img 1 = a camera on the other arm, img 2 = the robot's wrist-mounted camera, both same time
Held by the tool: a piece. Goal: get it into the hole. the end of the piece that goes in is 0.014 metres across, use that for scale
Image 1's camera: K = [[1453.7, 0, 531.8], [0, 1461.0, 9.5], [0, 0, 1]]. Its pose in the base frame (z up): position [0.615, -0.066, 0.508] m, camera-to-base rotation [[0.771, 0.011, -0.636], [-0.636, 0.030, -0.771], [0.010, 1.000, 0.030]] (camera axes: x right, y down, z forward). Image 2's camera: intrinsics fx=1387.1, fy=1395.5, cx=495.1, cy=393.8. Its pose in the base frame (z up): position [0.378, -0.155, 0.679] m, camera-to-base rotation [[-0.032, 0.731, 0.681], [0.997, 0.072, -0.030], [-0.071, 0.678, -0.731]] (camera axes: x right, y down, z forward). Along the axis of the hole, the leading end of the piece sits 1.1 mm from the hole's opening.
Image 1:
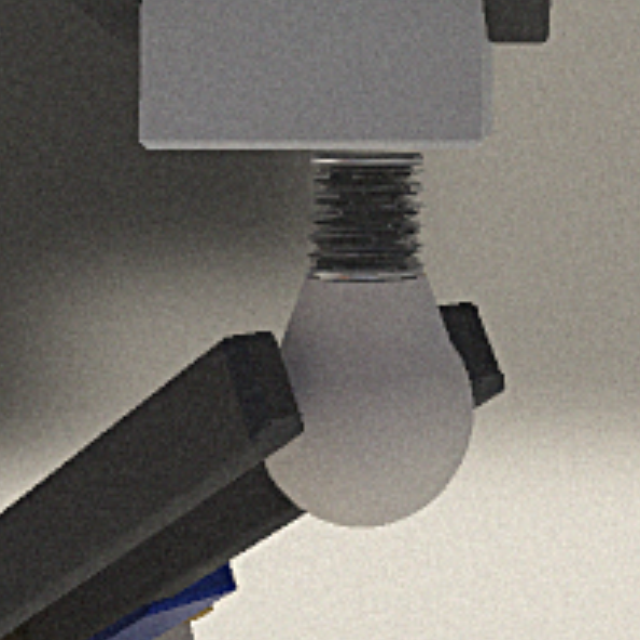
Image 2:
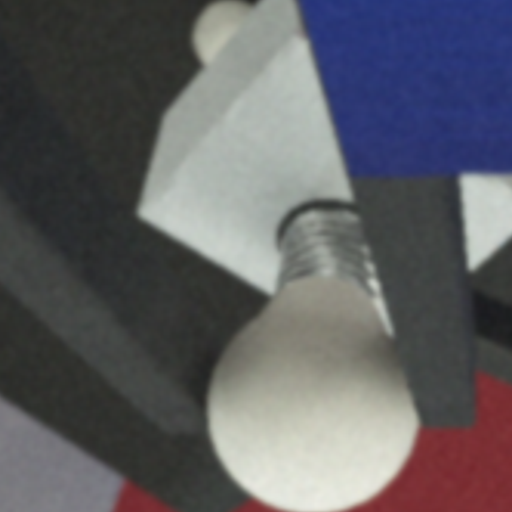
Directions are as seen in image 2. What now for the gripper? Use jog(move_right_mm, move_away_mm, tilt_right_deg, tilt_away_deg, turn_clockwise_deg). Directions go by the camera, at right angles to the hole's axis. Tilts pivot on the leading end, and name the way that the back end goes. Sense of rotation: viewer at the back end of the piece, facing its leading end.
jog(-0.3, 0.3, 0, 0, 0)
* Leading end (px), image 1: (366, 154)
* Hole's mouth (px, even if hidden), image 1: (370, 144)
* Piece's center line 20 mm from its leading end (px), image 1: (365, 327)
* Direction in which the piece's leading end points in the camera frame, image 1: [0.00, -1.00, 0.06]
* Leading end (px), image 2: (333, 246)
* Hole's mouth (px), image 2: (331, 243)
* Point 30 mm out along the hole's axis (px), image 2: (312, 403)
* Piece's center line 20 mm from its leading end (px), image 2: (321, 350)
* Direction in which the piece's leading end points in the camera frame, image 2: [0.00, -0.72, 0.69]
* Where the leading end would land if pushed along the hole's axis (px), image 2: (333, 241)
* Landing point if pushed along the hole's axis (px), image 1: (367, 144)
